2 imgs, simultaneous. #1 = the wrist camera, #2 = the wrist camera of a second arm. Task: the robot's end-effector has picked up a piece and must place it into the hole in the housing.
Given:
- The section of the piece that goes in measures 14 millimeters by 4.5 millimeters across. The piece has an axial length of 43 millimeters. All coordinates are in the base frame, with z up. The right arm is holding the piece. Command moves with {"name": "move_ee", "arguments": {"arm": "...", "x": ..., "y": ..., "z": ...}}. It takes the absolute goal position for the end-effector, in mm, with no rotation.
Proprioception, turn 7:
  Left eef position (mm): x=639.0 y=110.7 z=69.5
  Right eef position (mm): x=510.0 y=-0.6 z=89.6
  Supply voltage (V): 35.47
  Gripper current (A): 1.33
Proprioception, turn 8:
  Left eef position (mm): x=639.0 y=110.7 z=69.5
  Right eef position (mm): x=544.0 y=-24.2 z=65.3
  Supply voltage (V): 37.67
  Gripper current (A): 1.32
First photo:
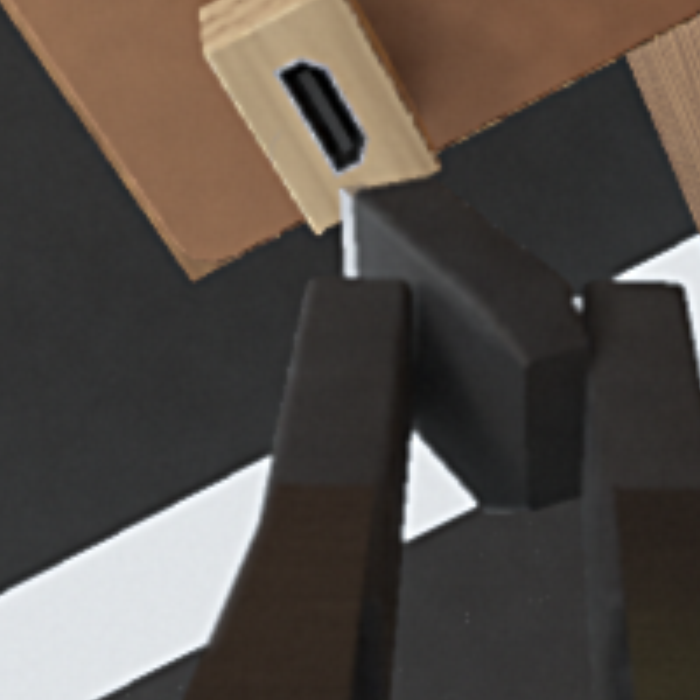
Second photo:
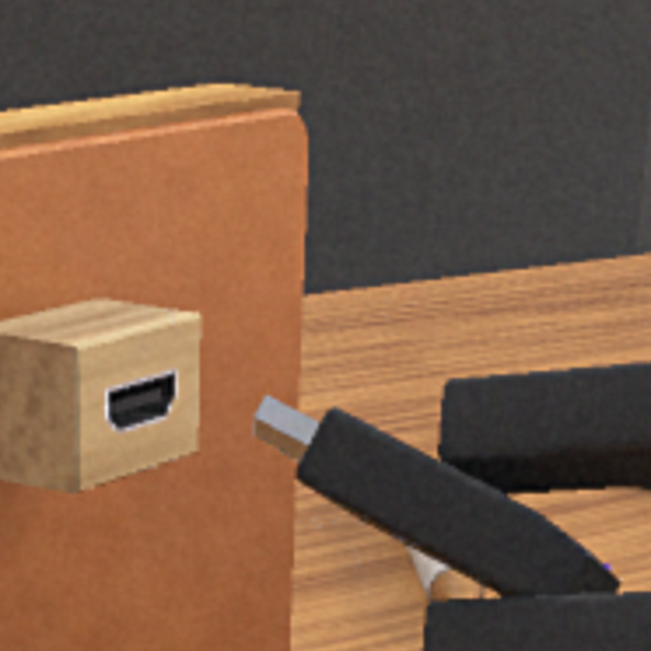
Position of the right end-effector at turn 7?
x=510.0 y=-0.6 z=89.6
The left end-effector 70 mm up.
{"name": "move_ee", "arguments": {"arm": "left", "x": 639.0, "y": 110.7, "z": 139.5}}
